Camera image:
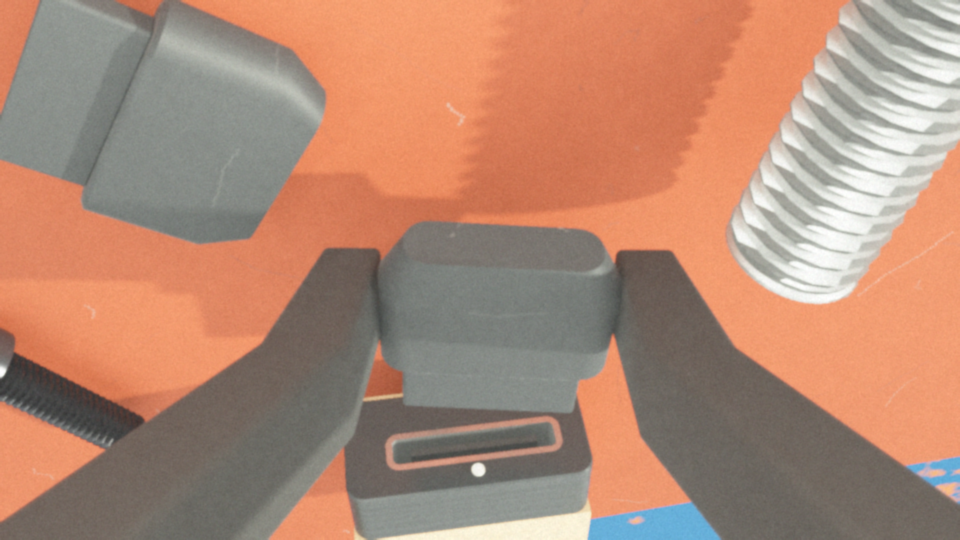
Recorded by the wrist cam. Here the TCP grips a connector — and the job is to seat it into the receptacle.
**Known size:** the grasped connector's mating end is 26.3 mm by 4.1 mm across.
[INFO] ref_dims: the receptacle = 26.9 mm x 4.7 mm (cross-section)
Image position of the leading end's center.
(488, 399)
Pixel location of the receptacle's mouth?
(474, 442)
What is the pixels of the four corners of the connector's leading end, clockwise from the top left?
(404, 384), (571, 392), (573, 414), (402, 406)
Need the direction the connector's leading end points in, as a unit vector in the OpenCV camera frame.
[-0.05, 0.68, 0.73]
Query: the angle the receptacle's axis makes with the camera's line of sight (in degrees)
32
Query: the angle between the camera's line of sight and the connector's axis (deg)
36
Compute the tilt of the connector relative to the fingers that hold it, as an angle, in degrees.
65
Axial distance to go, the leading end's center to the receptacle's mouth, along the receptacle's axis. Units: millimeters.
12.0 mm
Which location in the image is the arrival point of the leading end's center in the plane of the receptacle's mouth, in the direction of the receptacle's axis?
(488, 441)
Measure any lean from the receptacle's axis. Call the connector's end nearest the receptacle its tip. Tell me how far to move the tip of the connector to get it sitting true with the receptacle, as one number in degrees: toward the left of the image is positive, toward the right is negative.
-4°
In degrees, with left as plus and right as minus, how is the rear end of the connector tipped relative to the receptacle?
-4°
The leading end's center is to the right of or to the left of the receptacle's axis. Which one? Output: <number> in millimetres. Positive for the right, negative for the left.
2.4
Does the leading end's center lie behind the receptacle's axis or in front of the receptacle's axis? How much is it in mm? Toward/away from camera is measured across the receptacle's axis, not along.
0.3 mm behind
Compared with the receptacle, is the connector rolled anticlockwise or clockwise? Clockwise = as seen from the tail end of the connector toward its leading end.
Clockwise
